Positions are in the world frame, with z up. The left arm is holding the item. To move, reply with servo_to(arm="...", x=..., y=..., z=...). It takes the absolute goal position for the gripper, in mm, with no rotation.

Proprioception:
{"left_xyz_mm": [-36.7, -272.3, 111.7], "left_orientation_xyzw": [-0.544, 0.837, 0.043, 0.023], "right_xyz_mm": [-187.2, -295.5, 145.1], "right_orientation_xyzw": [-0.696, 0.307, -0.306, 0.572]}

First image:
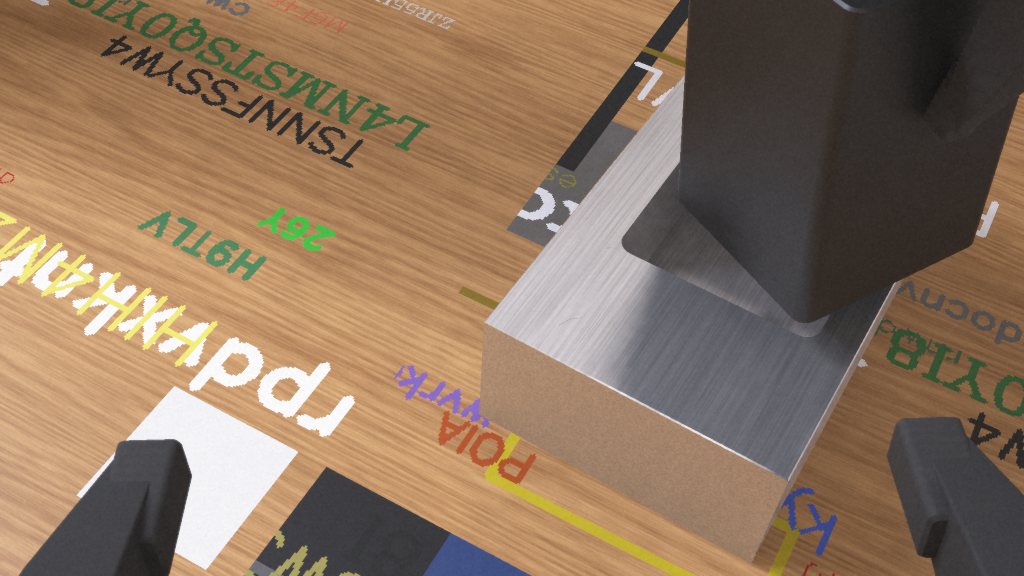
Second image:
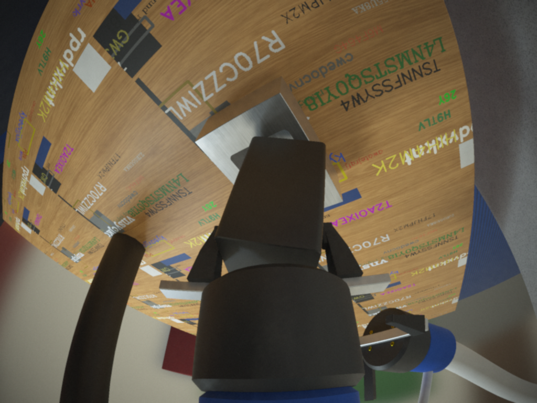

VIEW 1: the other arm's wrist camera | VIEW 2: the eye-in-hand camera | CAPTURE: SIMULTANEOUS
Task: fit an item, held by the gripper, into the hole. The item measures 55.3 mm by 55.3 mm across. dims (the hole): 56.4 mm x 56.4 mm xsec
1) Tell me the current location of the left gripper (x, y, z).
[-36.7, -272.3, 111.7]

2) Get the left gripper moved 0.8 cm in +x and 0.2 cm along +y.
servo_to(arm="left", x=-28.7, y=-270.3, z=111.7)
